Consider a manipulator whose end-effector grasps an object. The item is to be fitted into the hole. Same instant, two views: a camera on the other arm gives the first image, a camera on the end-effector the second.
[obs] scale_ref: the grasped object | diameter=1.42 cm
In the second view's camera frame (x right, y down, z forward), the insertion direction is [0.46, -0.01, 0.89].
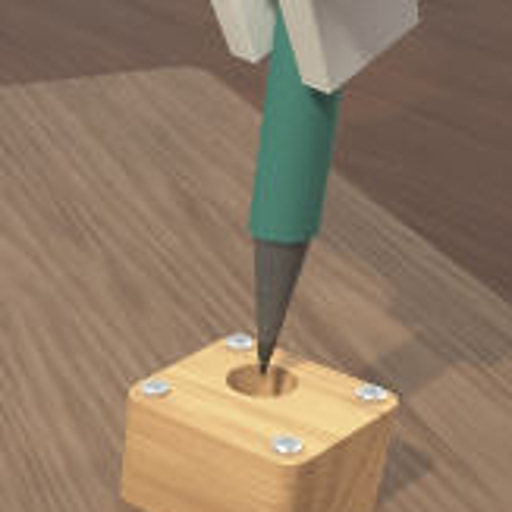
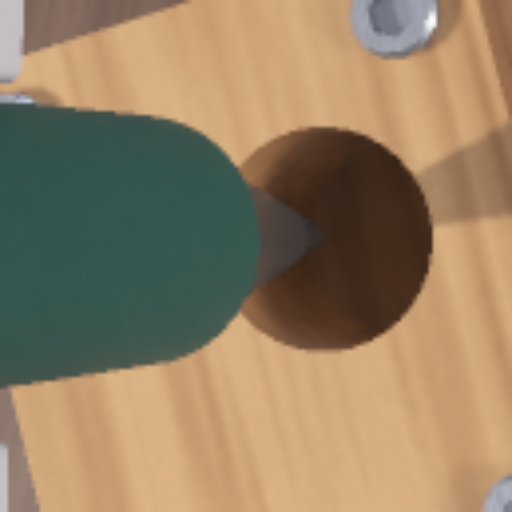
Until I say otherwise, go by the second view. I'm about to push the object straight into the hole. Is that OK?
Yes. It's lined up and straight, so guide it straight in.
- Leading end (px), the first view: (262, 373)
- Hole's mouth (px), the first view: (262, 380)
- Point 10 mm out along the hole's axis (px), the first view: (268, 338)
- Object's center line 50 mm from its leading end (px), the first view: (296, 140)
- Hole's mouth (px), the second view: (320, 239)
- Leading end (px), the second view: (314, 235)
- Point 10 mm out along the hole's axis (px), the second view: (275, 241)
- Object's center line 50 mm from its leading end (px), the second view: (9, 244)
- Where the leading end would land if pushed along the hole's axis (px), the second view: (321, 235)
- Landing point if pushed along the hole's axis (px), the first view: (261, 380)
